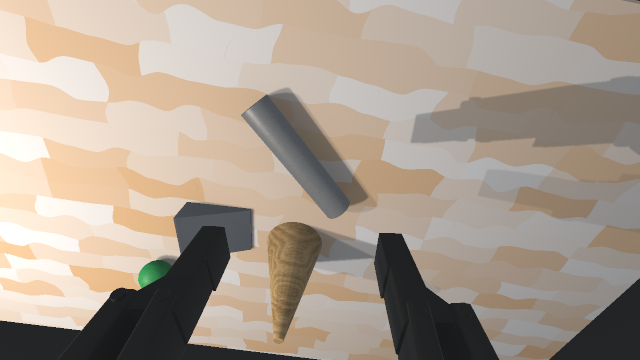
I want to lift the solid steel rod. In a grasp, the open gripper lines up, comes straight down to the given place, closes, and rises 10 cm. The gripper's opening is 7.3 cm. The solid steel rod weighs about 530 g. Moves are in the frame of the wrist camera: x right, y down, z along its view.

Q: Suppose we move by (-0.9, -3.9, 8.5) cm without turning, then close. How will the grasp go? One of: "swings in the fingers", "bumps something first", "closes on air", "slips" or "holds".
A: closes on air
